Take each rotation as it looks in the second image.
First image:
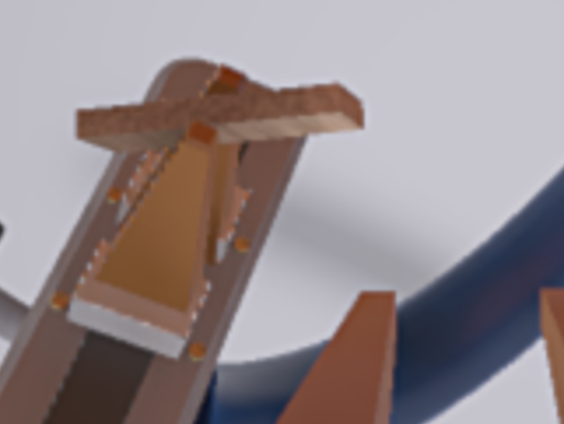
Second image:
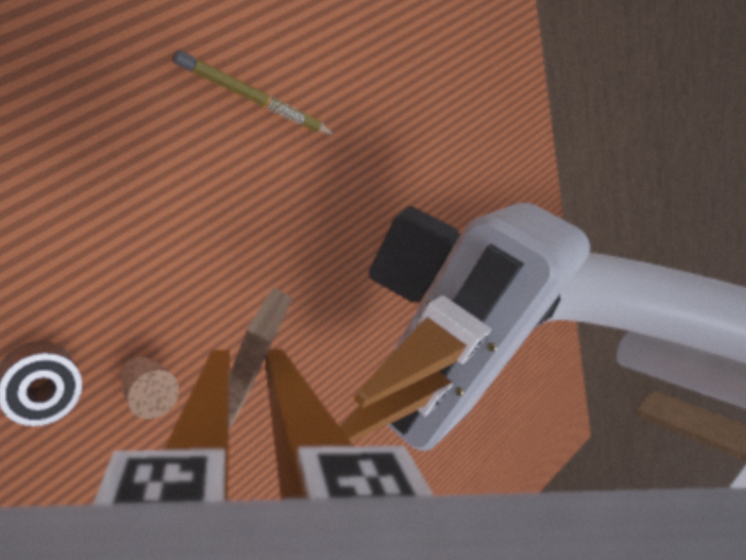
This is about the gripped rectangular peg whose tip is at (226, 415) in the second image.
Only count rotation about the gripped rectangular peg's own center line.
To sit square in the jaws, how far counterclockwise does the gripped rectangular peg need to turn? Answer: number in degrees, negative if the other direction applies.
26.4

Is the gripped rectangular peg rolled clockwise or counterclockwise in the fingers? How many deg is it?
clockwise, 26.4°
